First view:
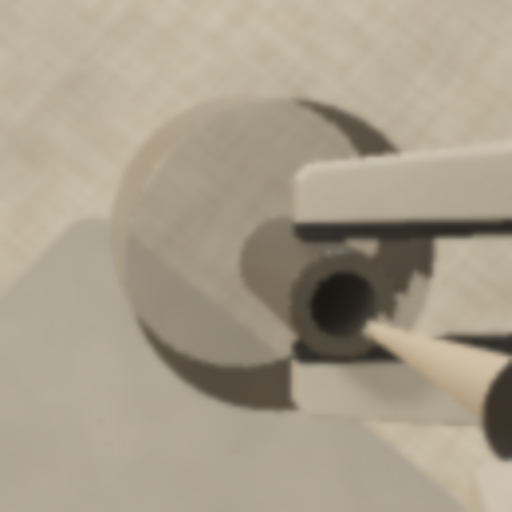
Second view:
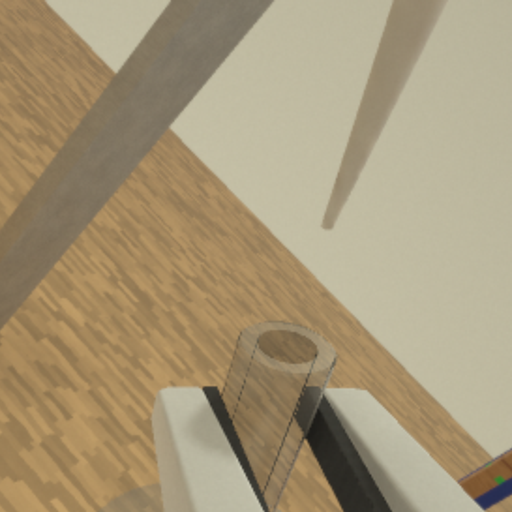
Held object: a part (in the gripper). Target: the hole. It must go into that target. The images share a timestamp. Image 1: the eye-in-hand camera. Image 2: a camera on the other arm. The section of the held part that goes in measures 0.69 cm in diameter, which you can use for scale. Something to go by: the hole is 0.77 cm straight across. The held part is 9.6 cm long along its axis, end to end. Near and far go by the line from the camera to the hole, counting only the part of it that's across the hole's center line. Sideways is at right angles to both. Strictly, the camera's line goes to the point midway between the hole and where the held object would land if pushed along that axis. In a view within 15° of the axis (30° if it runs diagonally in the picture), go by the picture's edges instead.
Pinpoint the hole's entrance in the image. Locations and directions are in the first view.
[343, 304]
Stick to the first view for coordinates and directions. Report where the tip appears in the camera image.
[373, 329]
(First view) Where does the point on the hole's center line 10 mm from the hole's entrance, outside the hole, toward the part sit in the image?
[360, 317]
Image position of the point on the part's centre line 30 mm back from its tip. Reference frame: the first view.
[479, 380]
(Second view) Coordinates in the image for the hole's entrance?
[287, 346]
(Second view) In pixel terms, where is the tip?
[327, 226]
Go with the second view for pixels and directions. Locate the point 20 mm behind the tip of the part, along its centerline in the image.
[399, 51]
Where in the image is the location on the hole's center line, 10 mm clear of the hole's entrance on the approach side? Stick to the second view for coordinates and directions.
[310, 279]
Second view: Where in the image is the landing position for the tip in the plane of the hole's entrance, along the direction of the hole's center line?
[285, 346]
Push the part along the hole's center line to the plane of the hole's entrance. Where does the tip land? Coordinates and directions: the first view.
[343, 307]
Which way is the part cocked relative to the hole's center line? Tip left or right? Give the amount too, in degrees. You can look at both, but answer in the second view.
Left, 3 degrees
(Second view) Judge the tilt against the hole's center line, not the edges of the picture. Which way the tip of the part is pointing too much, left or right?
It points too much to the left.
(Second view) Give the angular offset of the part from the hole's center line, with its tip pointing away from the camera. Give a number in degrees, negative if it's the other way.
6
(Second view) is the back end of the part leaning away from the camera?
no
